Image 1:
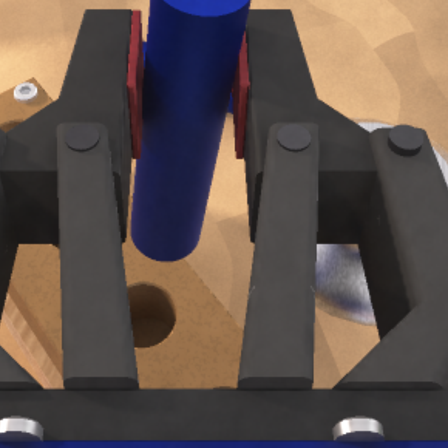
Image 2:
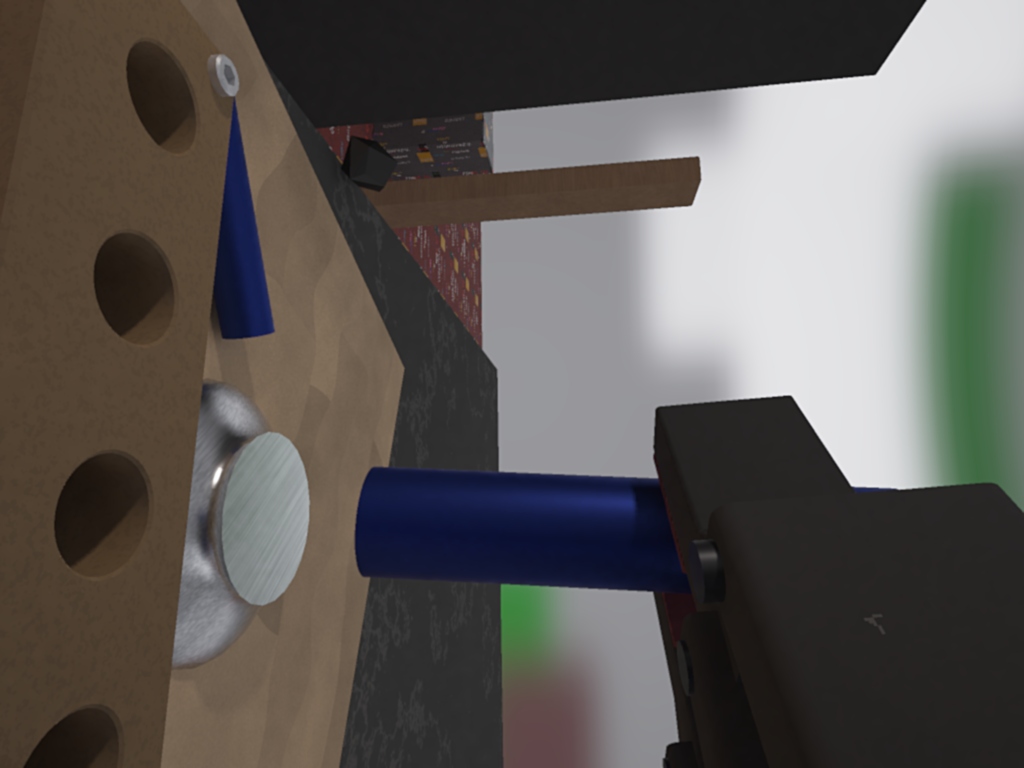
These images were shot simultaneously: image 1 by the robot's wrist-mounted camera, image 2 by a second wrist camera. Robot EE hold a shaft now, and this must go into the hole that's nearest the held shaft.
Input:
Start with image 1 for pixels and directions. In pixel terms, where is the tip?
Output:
[165, 230]
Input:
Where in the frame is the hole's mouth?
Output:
[142, 314]
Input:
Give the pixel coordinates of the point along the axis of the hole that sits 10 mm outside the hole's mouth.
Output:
[140, 295]
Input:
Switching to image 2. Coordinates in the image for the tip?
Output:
[371, 520]
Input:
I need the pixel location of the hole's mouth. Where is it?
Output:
[109, 513]
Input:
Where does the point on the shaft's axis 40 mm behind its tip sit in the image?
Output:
[666, 534]
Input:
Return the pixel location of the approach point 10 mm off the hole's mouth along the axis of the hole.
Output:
[178, 512]
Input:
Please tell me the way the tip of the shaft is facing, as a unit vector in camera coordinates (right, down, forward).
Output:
[-1.00, -0.03, 0.05]
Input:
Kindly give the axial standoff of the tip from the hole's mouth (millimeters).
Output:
34.0 mm
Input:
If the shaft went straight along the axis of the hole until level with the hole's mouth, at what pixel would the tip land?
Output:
[143, 523]
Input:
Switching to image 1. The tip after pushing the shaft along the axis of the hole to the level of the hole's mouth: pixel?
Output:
[168, 302]
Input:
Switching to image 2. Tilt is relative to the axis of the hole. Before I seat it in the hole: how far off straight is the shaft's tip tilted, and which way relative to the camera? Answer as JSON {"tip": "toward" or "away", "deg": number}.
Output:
{"tip": "toward", "deg": 5}
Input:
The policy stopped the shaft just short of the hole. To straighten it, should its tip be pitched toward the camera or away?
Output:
Its tip should be pitched away from the camera.
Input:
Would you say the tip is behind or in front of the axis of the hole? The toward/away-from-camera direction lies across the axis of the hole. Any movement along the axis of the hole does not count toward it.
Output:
behind
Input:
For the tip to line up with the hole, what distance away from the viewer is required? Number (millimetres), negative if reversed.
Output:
-6.7
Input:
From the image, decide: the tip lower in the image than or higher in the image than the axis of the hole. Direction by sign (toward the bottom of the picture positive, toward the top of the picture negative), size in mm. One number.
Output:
+1.5
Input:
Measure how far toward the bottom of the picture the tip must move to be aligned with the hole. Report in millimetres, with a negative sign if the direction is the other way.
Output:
-1.5
